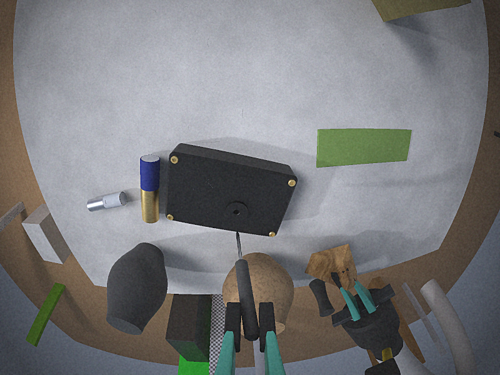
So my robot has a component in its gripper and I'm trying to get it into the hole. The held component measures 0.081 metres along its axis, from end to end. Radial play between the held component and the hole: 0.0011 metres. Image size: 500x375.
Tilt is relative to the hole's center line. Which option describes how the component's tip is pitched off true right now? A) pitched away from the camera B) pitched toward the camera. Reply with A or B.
B
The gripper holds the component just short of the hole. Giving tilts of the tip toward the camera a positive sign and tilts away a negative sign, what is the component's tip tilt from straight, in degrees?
+5°
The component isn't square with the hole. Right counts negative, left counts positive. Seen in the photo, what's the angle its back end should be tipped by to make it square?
4°
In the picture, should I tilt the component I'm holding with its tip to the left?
No
